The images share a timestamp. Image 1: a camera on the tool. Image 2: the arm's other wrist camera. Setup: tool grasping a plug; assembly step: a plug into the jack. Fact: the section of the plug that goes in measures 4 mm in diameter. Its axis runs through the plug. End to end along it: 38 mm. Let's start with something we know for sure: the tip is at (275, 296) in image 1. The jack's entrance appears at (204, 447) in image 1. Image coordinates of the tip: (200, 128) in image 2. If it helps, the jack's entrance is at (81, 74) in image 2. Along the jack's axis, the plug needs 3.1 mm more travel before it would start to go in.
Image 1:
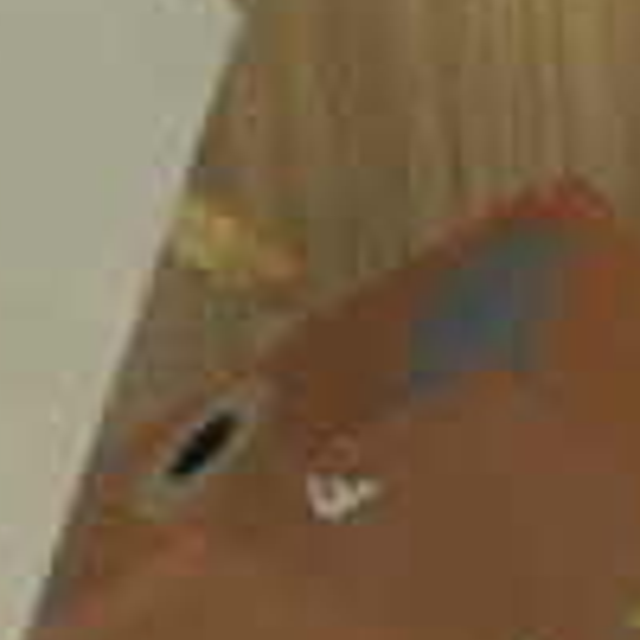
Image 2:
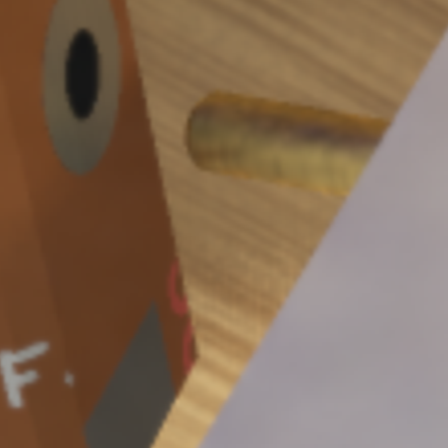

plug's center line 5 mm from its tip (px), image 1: (210, 246)
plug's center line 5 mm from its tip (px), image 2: (293, 145)
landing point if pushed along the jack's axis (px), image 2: (138, 127)
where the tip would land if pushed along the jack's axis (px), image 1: (312, 334)
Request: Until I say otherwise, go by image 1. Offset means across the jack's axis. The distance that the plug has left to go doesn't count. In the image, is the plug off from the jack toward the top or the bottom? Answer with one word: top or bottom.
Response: top
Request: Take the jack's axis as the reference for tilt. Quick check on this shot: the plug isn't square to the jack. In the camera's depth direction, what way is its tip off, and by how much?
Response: Away from the camera, 11°
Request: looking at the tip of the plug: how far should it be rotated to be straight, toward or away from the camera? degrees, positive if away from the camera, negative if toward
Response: -11°
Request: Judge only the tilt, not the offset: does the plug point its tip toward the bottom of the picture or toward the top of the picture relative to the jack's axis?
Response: up
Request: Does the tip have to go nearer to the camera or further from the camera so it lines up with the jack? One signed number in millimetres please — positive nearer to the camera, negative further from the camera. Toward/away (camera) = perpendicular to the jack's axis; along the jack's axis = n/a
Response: +0.4
